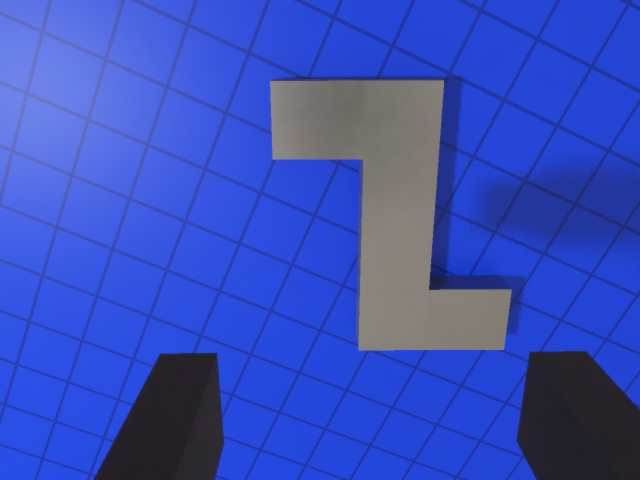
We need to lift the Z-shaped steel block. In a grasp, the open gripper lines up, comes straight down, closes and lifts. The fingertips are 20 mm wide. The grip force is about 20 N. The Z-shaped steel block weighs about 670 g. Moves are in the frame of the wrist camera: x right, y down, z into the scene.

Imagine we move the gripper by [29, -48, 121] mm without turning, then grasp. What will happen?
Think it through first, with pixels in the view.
Open fingertips: [345, 195] and [479, 194]
Their height above the table: 5 mm
Way in: clear.
The fingers overlap it by 11 mm from their tips.
Width at the pads: 29 mm
Once gripped, the pads press on it head-on.
Weight: about 670 g
Center of mass: [394, 221], 11 mm horizontally from the middle of where it's gripped
The pads can hold that.
Answer: It's held firmly, and lifts cleanly.
